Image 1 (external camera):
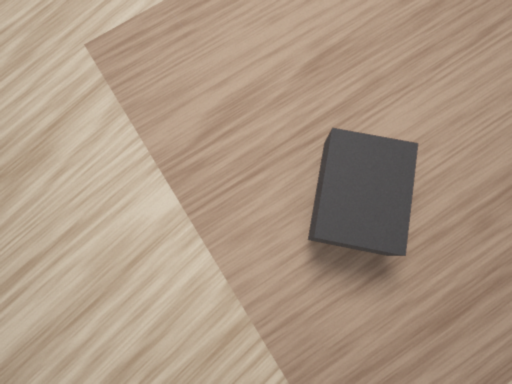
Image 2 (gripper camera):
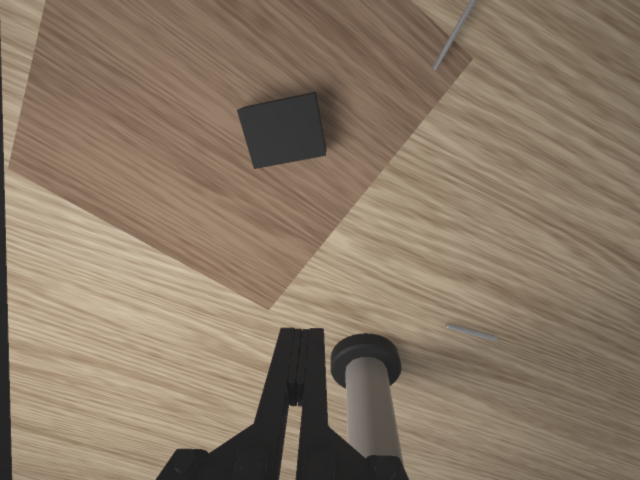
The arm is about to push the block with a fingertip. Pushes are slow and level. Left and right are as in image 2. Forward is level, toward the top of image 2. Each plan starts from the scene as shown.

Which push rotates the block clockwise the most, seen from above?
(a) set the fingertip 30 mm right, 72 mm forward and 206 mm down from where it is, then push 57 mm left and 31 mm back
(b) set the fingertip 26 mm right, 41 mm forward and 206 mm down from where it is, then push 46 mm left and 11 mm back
(b)

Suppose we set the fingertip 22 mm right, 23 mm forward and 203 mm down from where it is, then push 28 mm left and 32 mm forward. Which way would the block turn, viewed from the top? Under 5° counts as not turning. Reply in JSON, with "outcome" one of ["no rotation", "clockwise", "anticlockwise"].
{"outcome": "anticlockwise"}

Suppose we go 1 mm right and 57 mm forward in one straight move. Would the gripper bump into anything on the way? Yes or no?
No

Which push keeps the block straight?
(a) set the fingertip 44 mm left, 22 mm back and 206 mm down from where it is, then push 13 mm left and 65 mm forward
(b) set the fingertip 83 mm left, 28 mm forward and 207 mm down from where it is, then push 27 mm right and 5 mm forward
(b)

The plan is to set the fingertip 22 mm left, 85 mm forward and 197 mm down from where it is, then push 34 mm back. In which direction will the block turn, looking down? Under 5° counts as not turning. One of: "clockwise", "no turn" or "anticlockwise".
clockwise

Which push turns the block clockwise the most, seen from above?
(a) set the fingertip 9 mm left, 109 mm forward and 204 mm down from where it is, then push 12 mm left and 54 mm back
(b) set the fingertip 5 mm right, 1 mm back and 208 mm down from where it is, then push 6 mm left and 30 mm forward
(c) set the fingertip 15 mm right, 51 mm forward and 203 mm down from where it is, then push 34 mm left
(a)

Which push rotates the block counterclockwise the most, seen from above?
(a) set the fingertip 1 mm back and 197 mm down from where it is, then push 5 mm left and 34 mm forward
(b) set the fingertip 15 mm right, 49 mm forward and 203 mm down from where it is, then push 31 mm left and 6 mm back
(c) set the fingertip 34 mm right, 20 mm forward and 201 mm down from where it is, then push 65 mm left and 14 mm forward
(a)
